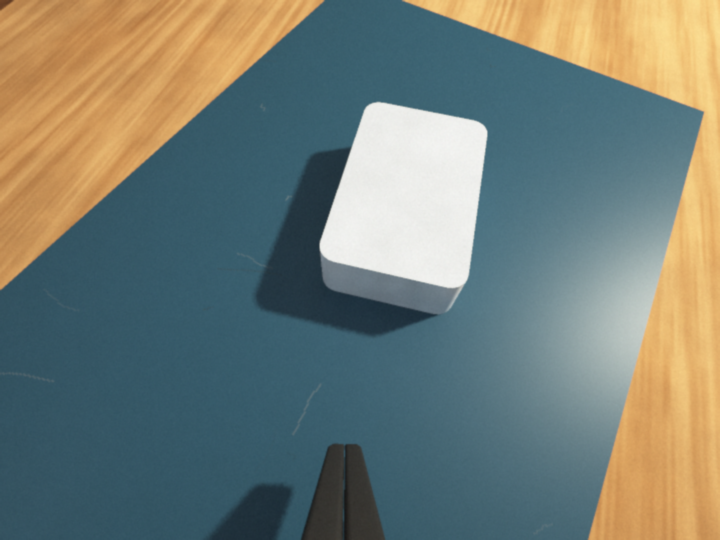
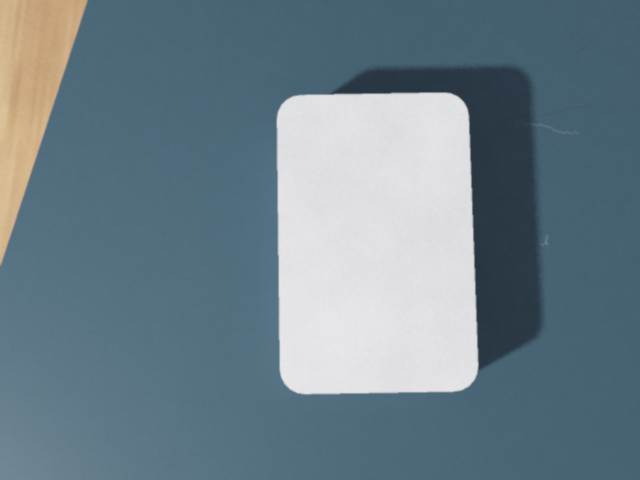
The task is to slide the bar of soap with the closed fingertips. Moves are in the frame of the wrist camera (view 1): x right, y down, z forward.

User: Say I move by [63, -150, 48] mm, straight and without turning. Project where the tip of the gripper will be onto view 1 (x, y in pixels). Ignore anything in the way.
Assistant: [490, 63]

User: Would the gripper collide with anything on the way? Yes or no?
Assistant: No
